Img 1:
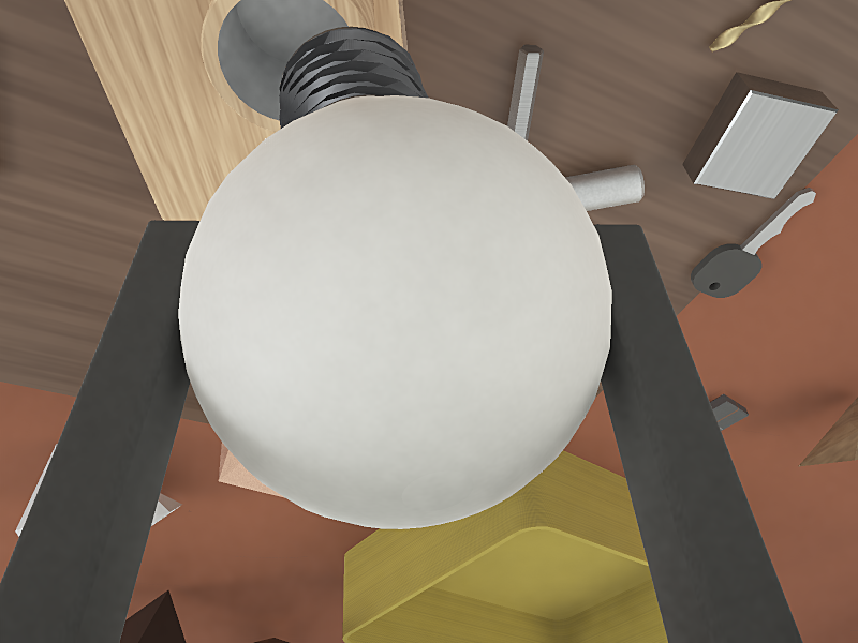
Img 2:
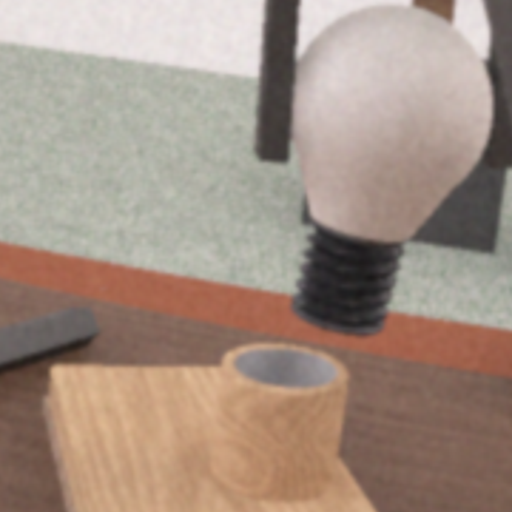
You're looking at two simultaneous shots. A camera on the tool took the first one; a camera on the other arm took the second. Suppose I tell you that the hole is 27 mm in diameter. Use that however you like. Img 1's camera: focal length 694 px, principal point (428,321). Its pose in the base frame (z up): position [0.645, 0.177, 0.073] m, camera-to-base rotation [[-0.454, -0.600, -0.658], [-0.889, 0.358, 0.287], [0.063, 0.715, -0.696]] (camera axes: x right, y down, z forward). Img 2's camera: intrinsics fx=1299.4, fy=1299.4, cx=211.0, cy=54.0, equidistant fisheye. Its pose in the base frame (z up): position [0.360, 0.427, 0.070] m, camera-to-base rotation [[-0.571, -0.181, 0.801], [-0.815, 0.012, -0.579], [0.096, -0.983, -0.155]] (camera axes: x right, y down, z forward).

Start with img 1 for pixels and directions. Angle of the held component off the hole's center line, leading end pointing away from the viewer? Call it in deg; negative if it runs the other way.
1.6

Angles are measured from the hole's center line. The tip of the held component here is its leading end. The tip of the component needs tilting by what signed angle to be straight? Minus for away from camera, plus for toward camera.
+1.6°

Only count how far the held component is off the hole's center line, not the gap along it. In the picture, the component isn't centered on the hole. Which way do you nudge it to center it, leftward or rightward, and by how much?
Leftward, 11.7 mm

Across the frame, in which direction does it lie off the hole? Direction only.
right
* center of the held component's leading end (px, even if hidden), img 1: (350,94)
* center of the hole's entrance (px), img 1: (289,59)
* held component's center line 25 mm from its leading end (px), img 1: (367,170)
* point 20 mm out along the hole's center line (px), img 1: (280,111)
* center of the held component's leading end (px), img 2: (336,318)
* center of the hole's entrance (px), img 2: (285,367)
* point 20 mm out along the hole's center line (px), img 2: (294,295)
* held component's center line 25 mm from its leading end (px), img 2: (359,228)
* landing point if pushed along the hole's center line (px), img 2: (330,368)
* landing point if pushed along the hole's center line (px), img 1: (351,59)

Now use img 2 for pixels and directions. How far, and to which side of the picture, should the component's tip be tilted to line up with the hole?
6.7° to the right

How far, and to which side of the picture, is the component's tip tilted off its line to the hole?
6.7° to the left

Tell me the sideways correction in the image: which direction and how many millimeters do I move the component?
Left, 11.6 mm
